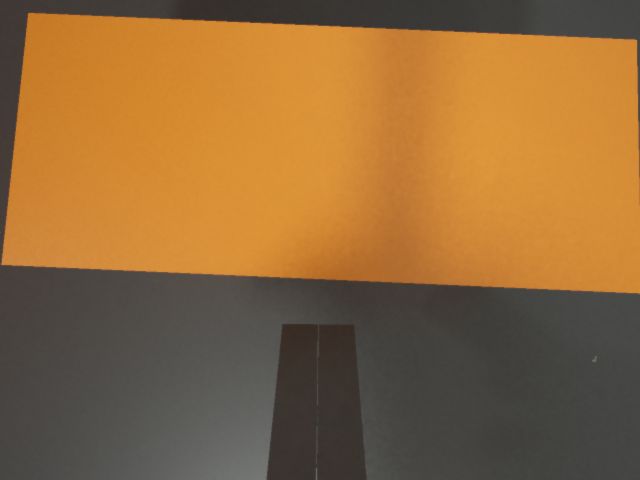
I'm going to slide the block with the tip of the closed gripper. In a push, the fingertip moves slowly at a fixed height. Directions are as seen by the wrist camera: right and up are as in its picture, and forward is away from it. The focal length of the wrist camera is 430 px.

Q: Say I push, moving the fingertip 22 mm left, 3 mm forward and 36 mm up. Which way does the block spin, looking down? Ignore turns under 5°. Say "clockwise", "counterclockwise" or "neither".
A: clockwise
